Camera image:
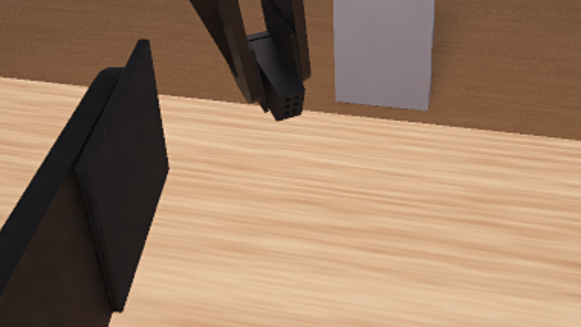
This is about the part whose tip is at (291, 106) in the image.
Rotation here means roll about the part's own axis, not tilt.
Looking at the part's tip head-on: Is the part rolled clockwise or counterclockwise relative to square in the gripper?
clockwise

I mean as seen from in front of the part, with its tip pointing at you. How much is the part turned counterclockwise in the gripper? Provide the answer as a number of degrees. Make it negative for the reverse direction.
-13
